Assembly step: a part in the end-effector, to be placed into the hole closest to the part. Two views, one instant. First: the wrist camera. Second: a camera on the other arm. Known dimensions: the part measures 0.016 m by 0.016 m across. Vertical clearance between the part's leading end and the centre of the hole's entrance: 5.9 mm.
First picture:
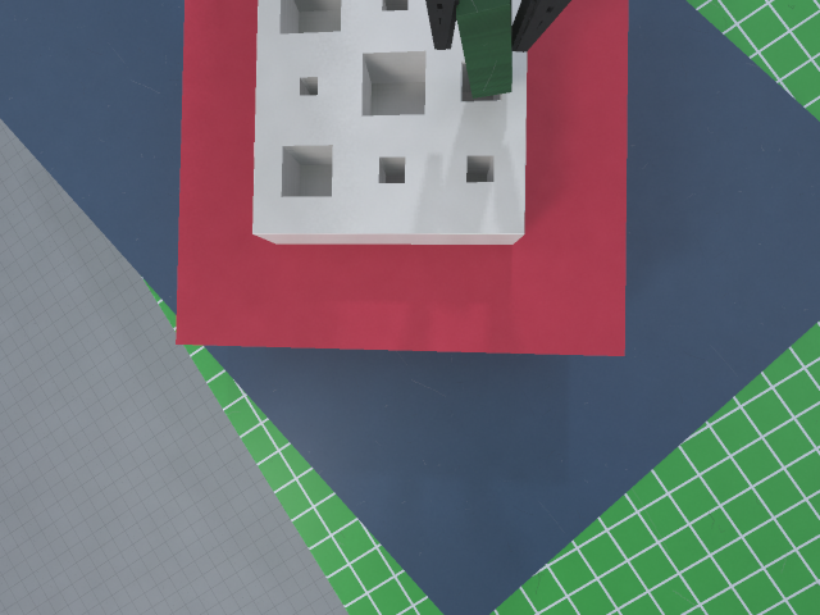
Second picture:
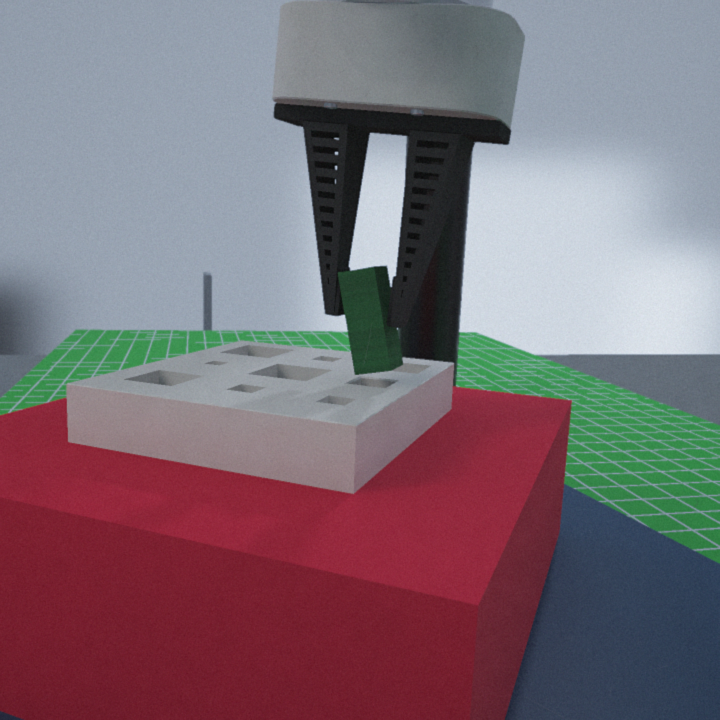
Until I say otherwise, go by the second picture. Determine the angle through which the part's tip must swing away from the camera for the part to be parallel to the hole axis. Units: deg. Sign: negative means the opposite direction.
5
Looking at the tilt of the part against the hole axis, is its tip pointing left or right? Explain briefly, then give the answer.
Tip at (379, 370)
30 mm back along its center line: (367, 298)
If it were straight, that would be at (382, 298)
The difference has a component of 14.9 px left
At about 2.43 px/mm, that's 14.9 / 2.43 = 6.1 mm
Its tail end leans asin(6.1 / 30) = 12° that way, so its tip points right
=> Right
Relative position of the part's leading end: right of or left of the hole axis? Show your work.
Tip at (379, 370), hole at (372, 381)
Gap along the axis ≈ 5.9 mm
Pushed straight in, it lands at (378, 383)
Its miss has a component of 6.4 px right
Scale that way ≈ 2.37 px/mm
Offset = 6.4 / 2.37 = 2.7 mm
=> Right
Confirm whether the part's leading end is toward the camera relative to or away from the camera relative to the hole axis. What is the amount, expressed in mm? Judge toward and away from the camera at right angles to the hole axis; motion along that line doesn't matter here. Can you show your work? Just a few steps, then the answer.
The second picture: tip at (379, 370), hole at (372, 381)
The first picture: tip at (492, 76), hole at (481, 80)
Let g be the gap along the axis, d the offset away from the second picture's camera, and s the offset to the right in the second picture
s ≈ 2.7 mm
In the second picture it looks 5.0 mm out along the axis: 0.98 g + 0.21 d = 5.0
In the first picture it looks 1.9 mm out along the axis: 0.56 g + 0.72 d + 0.41 s = 1.9
Solving: g = 5.8 mm, d = -3.4 mm
=> Toward, 3.4 mm
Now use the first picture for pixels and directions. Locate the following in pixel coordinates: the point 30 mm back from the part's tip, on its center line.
(486, 18)
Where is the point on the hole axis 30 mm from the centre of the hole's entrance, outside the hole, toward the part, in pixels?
(492, 24)
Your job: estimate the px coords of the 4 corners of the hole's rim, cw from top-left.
(462, 62), (501, 61), (500, 99), (462, 100)
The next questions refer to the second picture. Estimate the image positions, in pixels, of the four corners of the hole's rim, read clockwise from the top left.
(346, 383), (361, 376), (397, 380), (384, 387)
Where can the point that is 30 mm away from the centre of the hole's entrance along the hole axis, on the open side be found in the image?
(375, 311)
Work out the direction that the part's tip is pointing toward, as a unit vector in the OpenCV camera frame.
[0.16, 0.98, 0.09]
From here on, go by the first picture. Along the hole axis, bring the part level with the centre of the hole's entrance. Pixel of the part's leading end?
(490, 85)
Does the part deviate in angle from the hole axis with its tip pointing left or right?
Right
